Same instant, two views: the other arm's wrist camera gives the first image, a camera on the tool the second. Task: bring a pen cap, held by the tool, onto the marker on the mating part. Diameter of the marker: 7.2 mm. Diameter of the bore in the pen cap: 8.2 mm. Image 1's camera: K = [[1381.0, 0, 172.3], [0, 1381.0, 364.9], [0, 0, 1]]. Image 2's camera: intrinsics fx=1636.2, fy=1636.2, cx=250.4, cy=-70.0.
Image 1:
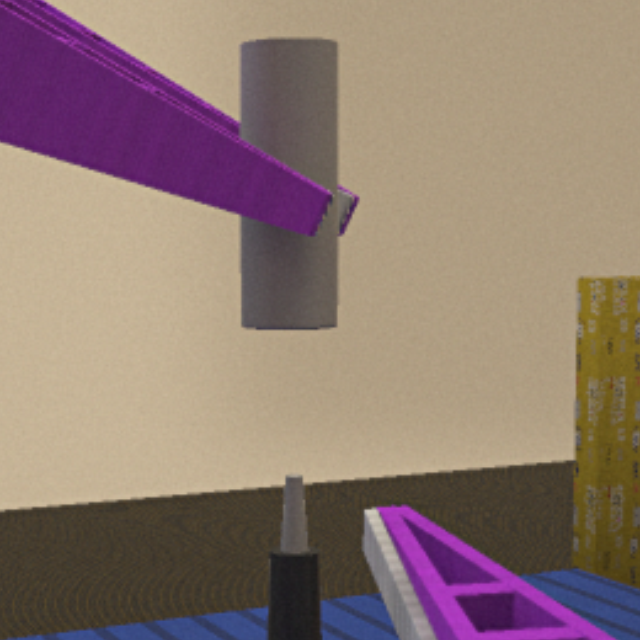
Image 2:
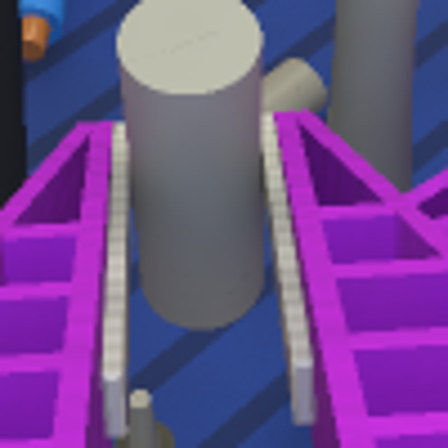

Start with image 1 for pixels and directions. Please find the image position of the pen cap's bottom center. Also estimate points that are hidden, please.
(289, 326)

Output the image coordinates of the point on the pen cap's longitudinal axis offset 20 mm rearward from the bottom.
(288, 159)

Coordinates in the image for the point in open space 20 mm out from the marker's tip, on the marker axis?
(293, 318)

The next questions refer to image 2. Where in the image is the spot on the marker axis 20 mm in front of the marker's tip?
(127, 287)

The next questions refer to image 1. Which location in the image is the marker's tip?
(294, 475)

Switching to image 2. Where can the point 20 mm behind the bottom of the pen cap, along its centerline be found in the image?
(195, 144)

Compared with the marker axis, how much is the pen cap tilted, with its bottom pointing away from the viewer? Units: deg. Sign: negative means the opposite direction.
0

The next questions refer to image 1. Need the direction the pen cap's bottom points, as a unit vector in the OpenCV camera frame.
[0.01, 1.00, 0.09]

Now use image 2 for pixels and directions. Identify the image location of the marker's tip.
(139, 399)

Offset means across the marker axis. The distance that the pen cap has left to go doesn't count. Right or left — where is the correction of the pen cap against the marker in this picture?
Left

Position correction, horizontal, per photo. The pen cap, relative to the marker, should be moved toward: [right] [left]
Left

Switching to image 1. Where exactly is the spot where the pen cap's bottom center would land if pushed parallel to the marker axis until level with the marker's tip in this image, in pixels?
(289, 485)

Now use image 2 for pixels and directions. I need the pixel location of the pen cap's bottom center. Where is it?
(202, 277)

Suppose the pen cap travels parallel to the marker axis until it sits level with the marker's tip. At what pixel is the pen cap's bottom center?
(208, 385)

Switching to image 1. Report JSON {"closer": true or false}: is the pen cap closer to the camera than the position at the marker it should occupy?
{"closer": true}

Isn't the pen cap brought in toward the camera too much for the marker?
Yes
